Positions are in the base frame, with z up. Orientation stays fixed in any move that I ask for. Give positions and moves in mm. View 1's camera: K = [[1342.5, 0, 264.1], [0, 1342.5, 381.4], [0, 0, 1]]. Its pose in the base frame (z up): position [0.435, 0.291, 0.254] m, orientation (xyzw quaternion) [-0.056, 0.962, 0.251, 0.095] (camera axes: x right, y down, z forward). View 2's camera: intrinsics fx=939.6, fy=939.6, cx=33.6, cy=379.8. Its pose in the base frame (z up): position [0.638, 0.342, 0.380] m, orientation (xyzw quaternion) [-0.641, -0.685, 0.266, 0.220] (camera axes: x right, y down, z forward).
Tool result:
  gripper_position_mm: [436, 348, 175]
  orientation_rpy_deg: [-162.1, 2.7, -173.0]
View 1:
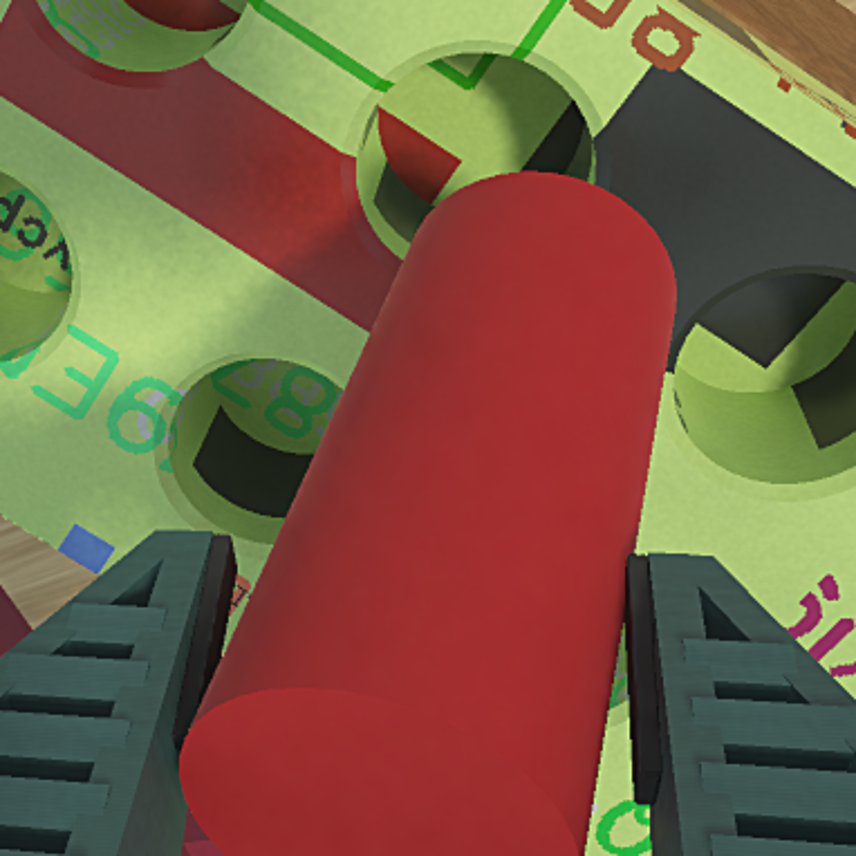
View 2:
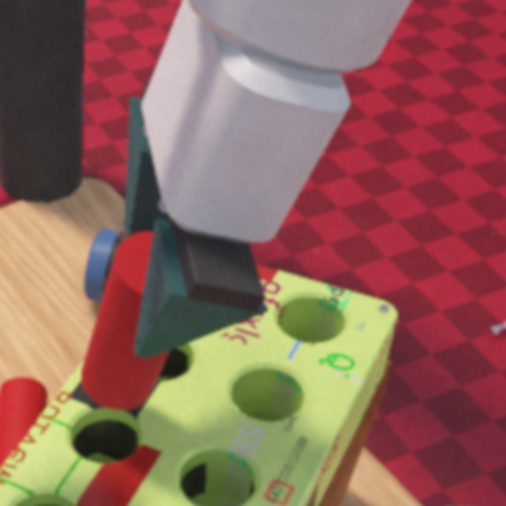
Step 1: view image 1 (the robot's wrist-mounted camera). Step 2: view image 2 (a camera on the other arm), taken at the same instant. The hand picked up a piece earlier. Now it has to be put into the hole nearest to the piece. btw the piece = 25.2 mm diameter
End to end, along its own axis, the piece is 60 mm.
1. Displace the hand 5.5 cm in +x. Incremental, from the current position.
[55, 0, 0]
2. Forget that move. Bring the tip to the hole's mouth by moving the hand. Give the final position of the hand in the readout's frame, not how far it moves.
[444, 345, 155]
